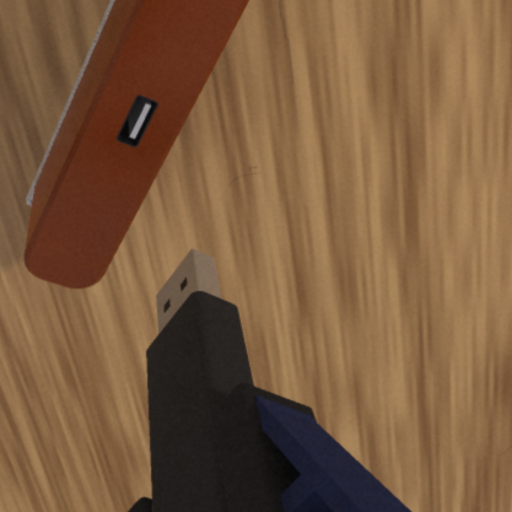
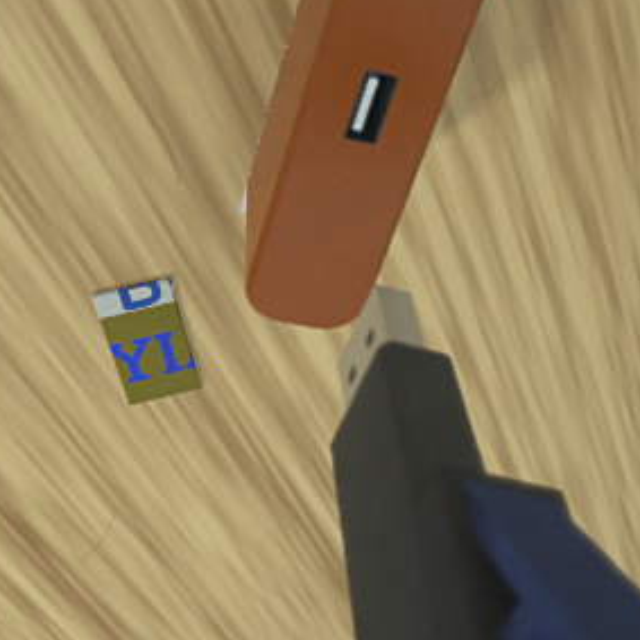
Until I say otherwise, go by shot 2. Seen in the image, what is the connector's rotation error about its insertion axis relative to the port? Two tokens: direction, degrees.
clockwise 4.8
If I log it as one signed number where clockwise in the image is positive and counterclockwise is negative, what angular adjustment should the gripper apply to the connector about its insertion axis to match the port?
-4.8°
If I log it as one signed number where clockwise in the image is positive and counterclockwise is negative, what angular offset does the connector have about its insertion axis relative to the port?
4.8°
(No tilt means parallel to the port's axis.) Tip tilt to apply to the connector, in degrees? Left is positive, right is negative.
-2.1°
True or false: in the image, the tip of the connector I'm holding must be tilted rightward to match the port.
True
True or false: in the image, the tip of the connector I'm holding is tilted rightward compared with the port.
False
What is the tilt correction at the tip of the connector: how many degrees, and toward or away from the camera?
2.0° toward the camera
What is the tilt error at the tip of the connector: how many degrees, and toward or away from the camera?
2.0° away from the camera
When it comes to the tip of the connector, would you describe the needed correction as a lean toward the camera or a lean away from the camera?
Toward
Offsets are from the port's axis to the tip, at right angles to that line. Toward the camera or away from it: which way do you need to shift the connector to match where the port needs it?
Away
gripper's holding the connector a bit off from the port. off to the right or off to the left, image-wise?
to the left
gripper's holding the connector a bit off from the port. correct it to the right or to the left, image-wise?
to the right
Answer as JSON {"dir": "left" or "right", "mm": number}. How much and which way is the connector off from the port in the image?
{"dir": "left", "mm": 5.0}
